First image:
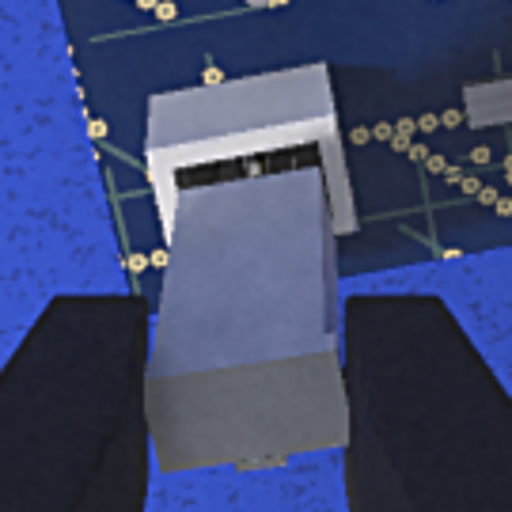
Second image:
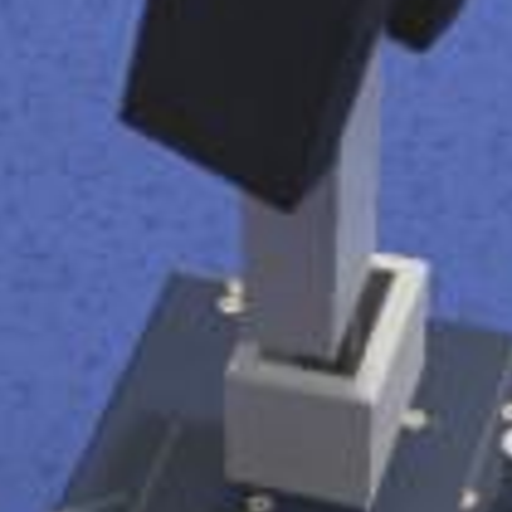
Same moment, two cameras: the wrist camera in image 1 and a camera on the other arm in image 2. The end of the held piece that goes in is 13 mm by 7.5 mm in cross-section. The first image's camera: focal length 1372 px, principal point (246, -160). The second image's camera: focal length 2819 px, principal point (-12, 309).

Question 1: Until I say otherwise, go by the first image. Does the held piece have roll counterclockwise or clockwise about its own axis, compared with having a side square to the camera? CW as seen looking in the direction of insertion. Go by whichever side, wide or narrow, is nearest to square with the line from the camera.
counterclockwise
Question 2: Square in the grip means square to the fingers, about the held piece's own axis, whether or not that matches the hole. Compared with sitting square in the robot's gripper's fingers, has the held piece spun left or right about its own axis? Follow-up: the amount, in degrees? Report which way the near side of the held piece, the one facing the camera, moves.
left, 12°
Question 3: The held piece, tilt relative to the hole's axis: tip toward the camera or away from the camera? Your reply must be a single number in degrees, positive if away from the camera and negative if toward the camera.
-1
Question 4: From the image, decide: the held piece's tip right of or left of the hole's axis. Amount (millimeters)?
right, 0.2 mm
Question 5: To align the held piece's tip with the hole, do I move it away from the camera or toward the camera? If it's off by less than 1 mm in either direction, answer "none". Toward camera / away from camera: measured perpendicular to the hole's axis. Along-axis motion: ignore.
toward
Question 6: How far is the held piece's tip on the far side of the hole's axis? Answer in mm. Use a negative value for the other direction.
1.7
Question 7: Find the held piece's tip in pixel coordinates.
(256, 213)
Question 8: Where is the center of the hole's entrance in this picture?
(253, 193)
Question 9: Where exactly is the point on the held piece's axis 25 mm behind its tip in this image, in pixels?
(247, 392)
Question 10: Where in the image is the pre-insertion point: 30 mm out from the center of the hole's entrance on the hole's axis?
(267, 408)
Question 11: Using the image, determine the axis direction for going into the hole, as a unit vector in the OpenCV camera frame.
[-0.03, -0.25, 0.97]
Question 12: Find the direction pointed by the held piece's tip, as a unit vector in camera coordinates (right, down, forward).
[0.03, -0.27, 0.96]
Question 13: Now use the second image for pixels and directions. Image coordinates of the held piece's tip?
(307, 305)
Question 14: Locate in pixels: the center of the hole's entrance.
(328, 314)
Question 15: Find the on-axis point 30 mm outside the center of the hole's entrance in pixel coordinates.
(334, 9)
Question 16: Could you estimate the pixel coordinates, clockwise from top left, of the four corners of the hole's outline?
(303, 252), (398, 270), (354, 379), (255, 359)
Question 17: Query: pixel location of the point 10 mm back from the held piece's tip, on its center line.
(310, 204)
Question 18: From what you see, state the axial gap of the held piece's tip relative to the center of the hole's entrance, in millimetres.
0.5 mm
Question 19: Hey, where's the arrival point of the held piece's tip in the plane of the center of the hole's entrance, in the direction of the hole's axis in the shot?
(307, 310)
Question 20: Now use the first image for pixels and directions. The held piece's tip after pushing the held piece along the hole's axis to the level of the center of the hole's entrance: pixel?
(256, 210)
